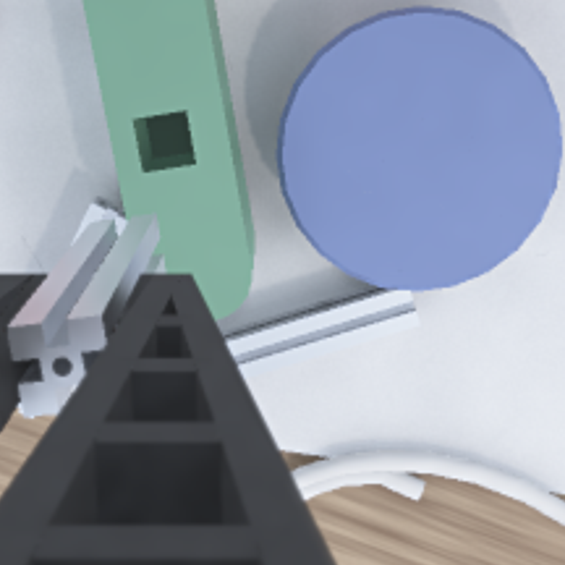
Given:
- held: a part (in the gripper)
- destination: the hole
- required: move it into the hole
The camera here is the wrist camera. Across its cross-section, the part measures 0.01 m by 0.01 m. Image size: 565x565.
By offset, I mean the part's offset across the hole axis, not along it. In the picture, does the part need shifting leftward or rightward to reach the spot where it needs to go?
It needs shifting leftward.

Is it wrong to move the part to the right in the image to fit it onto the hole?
Yes

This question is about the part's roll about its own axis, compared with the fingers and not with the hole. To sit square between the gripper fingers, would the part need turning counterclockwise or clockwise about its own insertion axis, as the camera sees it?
Clockwise

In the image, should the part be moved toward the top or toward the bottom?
Top

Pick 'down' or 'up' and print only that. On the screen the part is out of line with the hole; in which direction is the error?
down

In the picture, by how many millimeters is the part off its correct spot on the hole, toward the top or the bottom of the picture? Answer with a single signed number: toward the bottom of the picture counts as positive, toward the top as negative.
+7.4 mm
